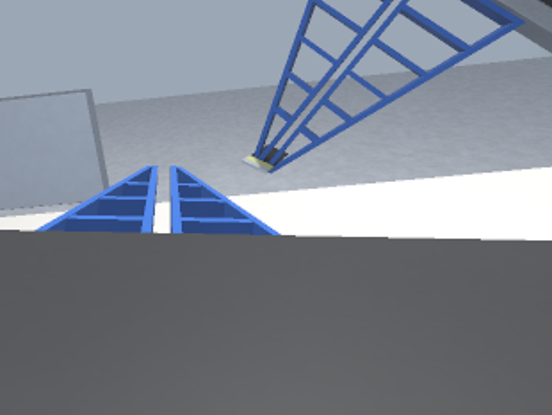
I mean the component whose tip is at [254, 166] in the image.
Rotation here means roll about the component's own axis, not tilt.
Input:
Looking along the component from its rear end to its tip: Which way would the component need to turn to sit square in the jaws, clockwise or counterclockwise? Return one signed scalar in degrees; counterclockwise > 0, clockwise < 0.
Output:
17
